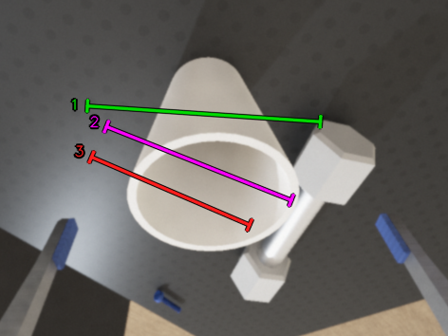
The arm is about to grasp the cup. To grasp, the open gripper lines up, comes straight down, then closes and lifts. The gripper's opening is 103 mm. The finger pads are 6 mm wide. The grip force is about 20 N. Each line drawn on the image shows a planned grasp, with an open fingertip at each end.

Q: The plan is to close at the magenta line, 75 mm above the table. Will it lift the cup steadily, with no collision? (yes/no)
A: yes
